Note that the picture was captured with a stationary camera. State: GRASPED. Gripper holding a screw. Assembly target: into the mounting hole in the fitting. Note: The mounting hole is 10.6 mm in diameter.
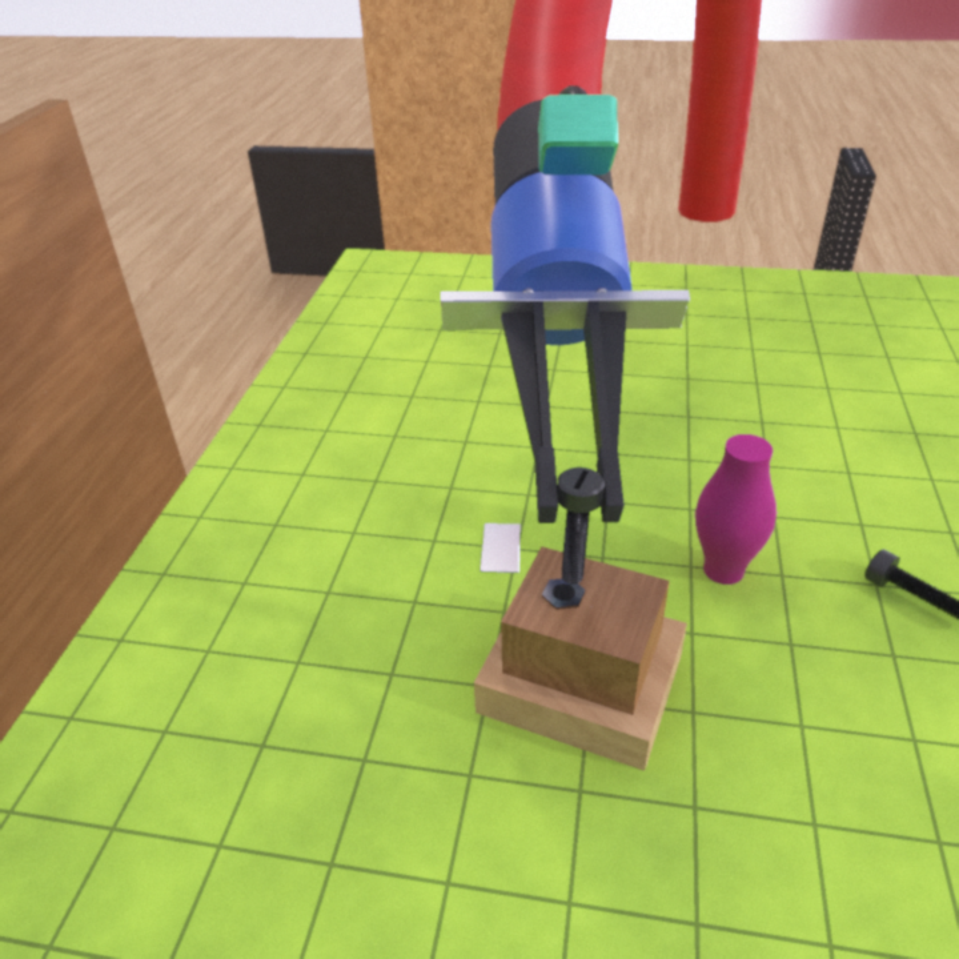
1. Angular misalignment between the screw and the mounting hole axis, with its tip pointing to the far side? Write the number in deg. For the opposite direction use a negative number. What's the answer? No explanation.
-1.3
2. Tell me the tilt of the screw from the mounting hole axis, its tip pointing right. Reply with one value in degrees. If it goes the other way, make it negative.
-1.7
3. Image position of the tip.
[572, 576]
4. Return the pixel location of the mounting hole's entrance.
[563, 592]
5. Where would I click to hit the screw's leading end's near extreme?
[571, 584]
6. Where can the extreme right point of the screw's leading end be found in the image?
[583, 577]
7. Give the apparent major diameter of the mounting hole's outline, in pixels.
24 px
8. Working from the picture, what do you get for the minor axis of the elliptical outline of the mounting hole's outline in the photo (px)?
17 px
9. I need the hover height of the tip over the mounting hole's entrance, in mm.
10.4 mm
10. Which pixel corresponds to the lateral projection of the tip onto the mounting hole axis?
[564, 575]
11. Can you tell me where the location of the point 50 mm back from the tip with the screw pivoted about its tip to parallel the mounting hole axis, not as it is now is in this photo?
[576, 489]
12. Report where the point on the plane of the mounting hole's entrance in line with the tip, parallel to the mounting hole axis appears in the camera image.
[571, 593]
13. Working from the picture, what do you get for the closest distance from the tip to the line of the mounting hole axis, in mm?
3.4 mm
